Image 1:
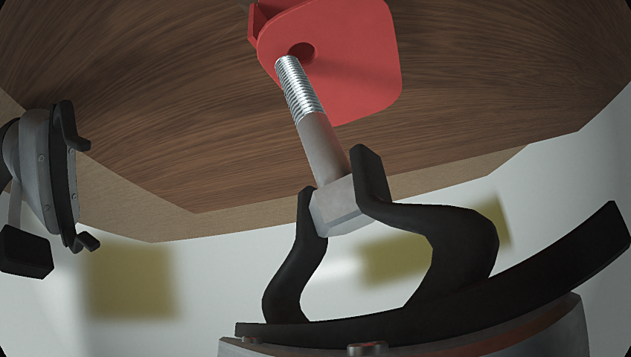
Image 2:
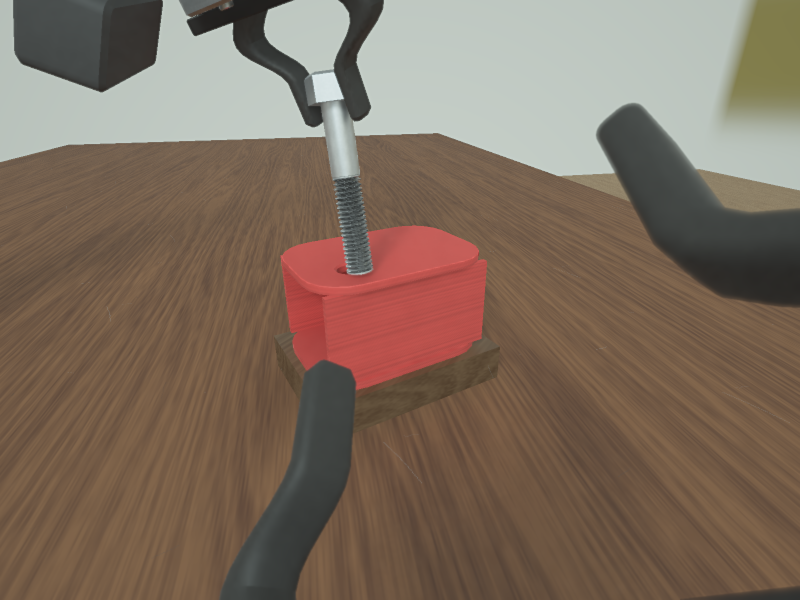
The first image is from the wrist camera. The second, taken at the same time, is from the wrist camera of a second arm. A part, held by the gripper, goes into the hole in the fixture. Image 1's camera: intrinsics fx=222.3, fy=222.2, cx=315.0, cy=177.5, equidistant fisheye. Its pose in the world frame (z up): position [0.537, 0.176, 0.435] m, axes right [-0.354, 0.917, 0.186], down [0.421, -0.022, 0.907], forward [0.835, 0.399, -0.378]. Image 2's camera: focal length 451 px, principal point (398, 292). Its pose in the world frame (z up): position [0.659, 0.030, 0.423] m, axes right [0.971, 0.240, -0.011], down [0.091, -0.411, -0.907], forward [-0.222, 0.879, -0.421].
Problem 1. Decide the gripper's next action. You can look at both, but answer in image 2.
Tilt the part's tail end 5° right and 7° closer to the camera, pivoting on its tip. Move the part 4 mm left and 8 mm farther from the camera. Then slide it straight in.
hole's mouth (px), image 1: (302, 54)
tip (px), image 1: (286, 64)
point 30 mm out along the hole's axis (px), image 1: (314, 99)
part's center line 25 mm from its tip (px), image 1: (300, 96)
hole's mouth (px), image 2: (350, 268)
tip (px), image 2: (360, 271)
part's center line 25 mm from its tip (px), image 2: (351, 214)
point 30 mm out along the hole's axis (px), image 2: (347, 202)
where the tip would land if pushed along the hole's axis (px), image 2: (360, 274)
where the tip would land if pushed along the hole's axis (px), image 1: (286, 63)
